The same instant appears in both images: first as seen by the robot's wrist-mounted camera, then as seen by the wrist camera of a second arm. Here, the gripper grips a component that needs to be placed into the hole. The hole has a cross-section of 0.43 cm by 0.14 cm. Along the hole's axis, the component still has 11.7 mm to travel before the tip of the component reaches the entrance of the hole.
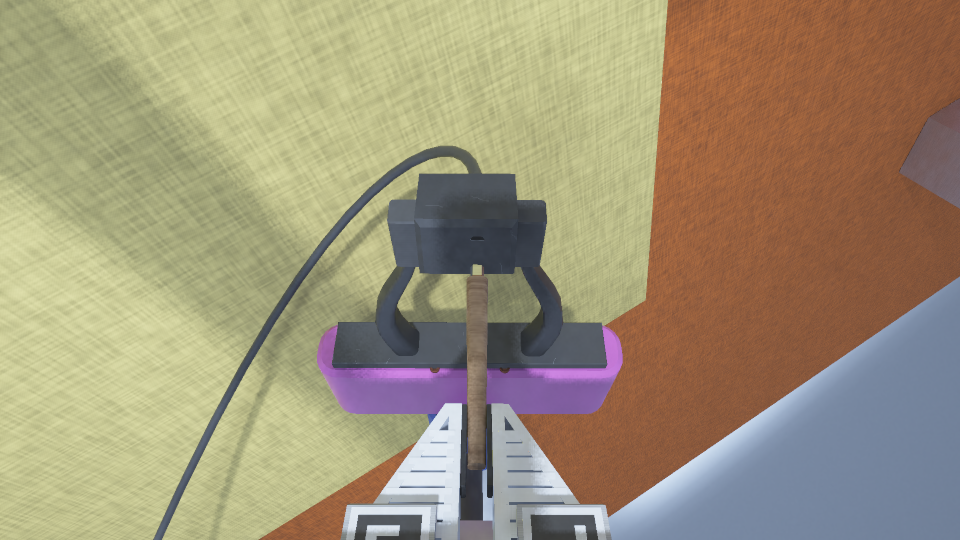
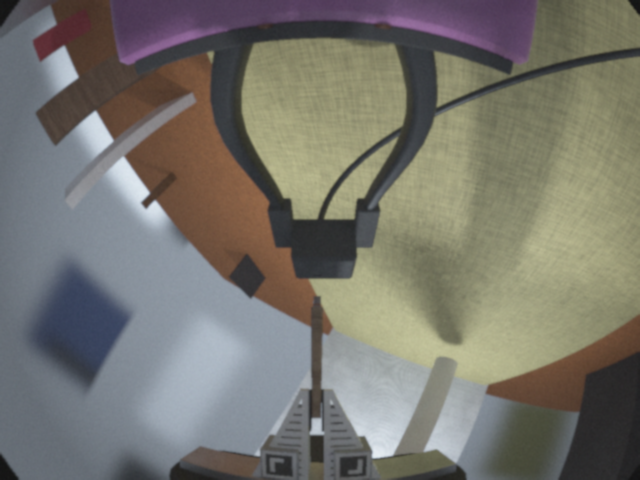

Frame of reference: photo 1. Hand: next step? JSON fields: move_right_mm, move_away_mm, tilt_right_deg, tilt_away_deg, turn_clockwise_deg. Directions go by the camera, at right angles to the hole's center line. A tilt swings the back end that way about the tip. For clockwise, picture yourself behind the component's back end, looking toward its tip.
{"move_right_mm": 0.0, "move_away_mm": 0.0, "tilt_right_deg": 0, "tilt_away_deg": 0, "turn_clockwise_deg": 0}
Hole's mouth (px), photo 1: [477, 238]
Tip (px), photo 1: [477, 265]
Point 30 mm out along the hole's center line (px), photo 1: [477, 313]
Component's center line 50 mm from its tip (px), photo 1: [476, 418]
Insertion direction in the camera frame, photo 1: [0.00, -0.73, 0.69]
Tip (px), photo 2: [317, 296]
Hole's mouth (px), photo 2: [317, 275]
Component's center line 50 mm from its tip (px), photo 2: [316, 394]
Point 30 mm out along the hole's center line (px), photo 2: [316, 330]
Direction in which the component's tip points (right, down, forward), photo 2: [0.00, -0.84, 0.54]
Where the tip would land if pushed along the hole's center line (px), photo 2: [317, 275]
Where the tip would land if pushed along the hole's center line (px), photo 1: [477, 238]
